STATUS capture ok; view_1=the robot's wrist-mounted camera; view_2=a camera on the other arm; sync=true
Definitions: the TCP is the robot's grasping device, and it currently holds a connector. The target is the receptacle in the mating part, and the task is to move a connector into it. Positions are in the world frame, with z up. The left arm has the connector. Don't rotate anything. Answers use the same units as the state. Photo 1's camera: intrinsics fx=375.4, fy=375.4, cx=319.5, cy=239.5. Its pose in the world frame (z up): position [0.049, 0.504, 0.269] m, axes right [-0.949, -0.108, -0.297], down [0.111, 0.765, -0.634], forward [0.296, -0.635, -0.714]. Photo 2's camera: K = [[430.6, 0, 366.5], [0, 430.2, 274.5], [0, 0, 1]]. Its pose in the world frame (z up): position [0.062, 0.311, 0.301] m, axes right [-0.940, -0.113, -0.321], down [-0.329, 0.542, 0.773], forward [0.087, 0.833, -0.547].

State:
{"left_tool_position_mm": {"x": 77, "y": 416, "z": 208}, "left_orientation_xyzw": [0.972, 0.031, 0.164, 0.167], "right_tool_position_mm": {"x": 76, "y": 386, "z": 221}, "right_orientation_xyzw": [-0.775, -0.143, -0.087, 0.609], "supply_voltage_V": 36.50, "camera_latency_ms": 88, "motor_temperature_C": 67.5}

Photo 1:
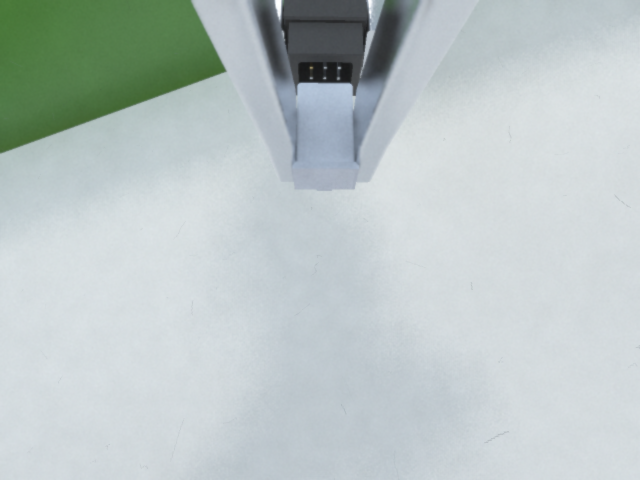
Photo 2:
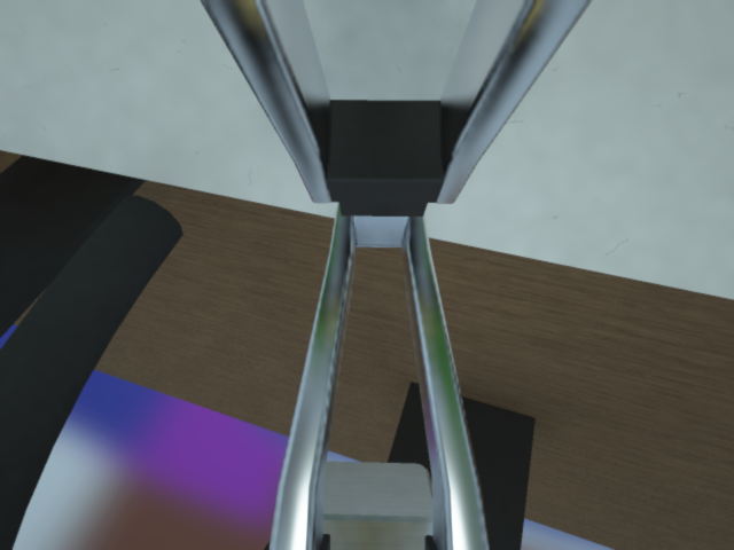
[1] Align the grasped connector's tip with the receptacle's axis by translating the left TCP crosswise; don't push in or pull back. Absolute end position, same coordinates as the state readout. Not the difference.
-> {"x": 77, "y": 416, "z": 208}
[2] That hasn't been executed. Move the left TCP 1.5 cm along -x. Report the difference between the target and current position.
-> {"x": -15, "y": 0, "z": 0}
